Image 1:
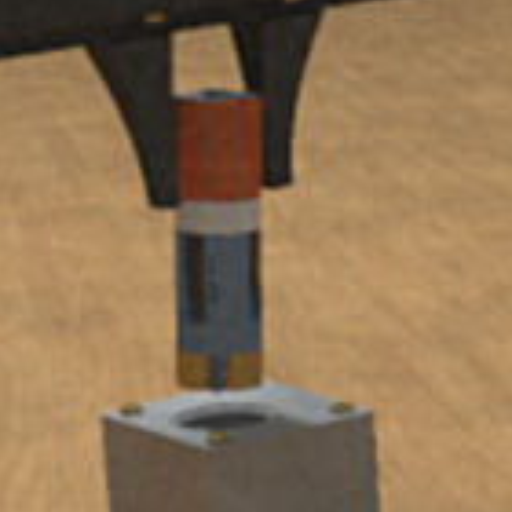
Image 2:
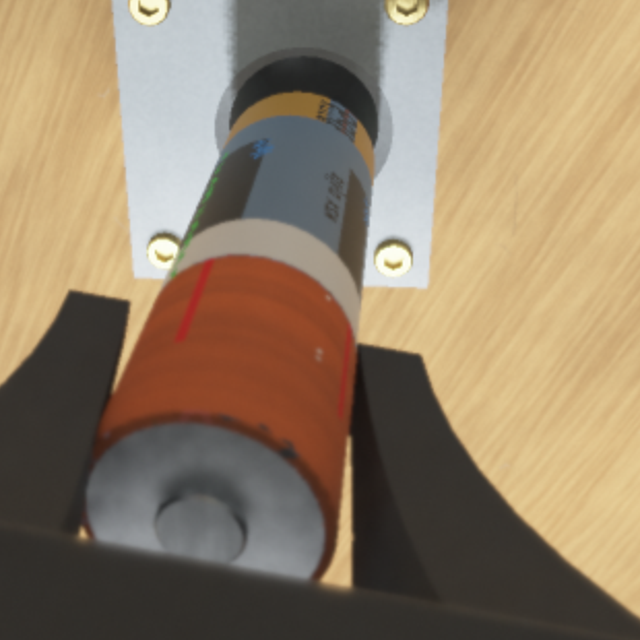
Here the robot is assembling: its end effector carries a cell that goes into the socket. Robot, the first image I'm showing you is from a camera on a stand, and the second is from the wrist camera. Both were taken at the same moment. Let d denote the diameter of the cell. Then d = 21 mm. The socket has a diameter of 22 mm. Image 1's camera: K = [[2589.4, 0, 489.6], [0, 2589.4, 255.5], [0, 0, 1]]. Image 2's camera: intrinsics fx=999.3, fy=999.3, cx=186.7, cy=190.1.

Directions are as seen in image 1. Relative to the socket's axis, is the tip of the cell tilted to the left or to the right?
Left

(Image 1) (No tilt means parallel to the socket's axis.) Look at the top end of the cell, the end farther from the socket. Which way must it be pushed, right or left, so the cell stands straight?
Left

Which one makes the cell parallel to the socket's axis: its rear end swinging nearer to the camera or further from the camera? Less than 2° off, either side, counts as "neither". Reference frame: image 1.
neither
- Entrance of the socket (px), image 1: (223, 415)
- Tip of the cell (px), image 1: (219, 383)
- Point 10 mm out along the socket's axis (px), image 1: (220, 375)
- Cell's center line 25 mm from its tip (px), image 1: (218, 281)
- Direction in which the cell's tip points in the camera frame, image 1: [-0.01, 0.99, 0.17]
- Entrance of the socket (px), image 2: (302, 132)
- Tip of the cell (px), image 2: (298, 162)
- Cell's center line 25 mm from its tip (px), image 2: (276, 247)
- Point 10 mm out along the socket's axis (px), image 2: (299, 160)
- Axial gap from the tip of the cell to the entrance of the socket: 7.7 mm
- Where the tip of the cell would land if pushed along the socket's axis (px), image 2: (301, 140)
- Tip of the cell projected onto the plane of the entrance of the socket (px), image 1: (221, 414)
